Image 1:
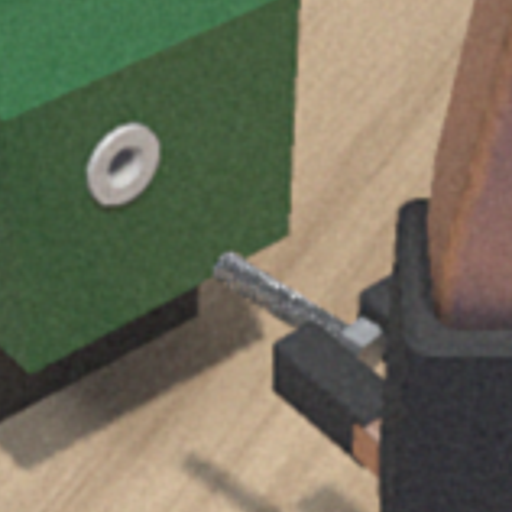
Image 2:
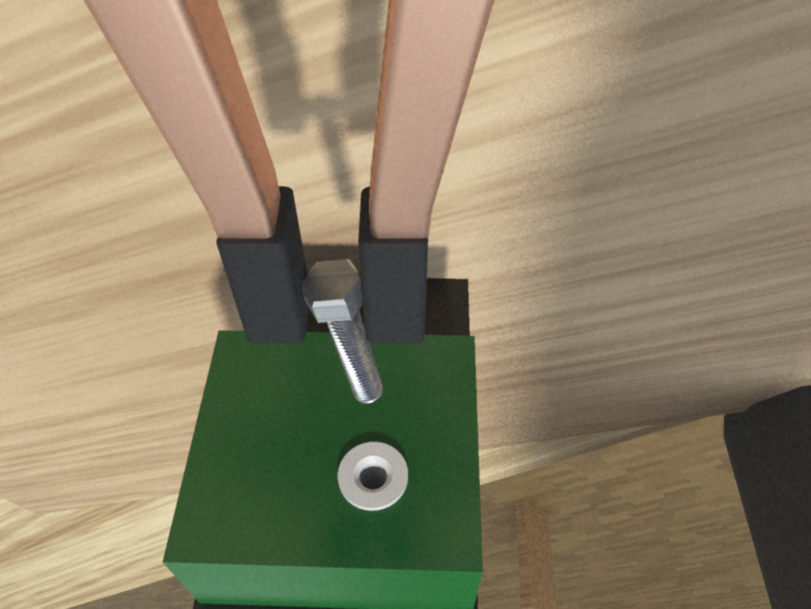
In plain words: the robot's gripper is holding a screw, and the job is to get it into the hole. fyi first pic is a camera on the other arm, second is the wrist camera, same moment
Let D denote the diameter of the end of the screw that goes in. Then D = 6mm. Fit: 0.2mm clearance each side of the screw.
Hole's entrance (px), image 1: [125, 166]
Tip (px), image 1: [224, 266]
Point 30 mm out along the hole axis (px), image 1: [227, 248]
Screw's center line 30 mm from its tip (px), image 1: [351, 345]
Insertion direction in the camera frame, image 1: [-0.65, -0.58, 0.50]
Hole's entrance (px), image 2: [372, 474]
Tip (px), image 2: [368, 390]
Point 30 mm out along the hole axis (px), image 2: [365, 409]
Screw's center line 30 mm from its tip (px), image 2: [336, 297]
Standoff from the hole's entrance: 29.4 mm
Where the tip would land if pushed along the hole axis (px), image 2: [374, 455]
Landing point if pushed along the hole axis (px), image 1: [125, 186]
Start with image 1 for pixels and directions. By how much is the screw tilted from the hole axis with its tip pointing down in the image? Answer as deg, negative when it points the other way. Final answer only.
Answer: 6
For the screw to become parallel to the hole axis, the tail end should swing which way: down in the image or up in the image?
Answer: Down
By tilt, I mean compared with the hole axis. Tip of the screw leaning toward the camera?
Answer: Yes
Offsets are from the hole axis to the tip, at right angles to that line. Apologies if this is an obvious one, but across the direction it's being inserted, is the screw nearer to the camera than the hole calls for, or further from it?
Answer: further
